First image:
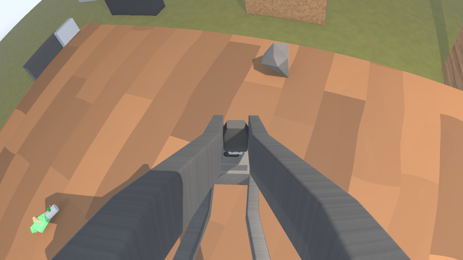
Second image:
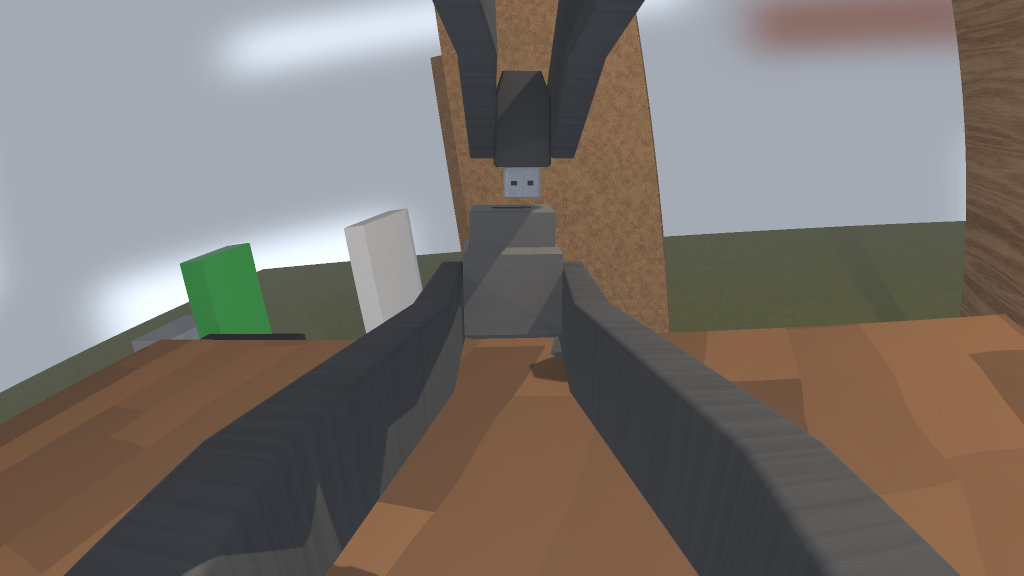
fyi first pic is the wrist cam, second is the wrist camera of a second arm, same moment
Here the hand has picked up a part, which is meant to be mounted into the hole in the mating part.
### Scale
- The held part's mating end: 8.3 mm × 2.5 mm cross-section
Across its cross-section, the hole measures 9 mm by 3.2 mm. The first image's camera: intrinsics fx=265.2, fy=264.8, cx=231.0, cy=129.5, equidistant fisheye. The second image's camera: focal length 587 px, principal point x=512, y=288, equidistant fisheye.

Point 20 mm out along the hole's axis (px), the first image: x=231, y=135

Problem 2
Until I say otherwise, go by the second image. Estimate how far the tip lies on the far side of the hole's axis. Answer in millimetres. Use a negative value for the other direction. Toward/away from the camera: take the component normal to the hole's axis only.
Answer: 0.0
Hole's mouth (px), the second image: x=511, y=207
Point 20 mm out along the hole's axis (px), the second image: x=510, y=118
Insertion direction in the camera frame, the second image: [0.00, 0.97, 0.24]

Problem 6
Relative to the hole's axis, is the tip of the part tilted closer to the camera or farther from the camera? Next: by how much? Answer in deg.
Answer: 0°
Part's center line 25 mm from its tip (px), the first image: x=235, y=127
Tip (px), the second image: x=521, y=197
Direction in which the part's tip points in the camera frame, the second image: [0.00, 0.97, 0.24]
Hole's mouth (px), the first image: x=231, y=154
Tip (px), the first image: x=235, y=152

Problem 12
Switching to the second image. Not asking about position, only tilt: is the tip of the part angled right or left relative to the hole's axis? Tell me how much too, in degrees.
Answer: 0°
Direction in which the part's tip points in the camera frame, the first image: [0.01, 0.55, 0.84]
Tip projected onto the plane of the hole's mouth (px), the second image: x=521, y=207
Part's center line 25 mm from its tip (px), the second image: x=521, y=86
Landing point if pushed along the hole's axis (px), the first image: x=235, y=154
